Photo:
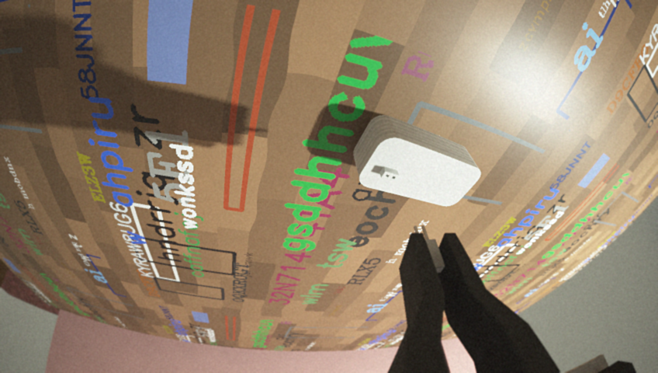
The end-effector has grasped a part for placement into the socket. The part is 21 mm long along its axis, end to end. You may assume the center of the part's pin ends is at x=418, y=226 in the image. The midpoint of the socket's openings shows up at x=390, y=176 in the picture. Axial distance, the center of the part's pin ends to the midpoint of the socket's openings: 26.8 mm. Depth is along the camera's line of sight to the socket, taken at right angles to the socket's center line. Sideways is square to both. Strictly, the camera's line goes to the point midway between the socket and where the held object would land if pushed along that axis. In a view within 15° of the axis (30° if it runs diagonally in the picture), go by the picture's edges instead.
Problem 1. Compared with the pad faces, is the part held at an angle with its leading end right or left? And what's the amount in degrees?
Hard to tell from this view: probably between 34° left and 6° right. I'd look again from closer, or from another side.
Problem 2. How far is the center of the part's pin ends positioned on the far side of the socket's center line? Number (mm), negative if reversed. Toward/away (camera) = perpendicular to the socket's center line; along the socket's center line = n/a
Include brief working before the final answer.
Leading end at x=418, y=226, socket at x=390, y=176
Gap along the axis ≈ 26.8 mm
Pushed straight in, it lands at x=402, y=180
Its miss has a component of 7.8 px away from the camera
Scale that way ≈ 1.47 px/mm
Offset = 7.8 / 1.47 = 5.3 mm
Final answer: 5.3
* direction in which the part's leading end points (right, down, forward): [-0.09, -0.71, 0.70]
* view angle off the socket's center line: 46°
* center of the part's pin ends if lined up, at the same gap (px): x=405, y=223
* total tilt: 0°
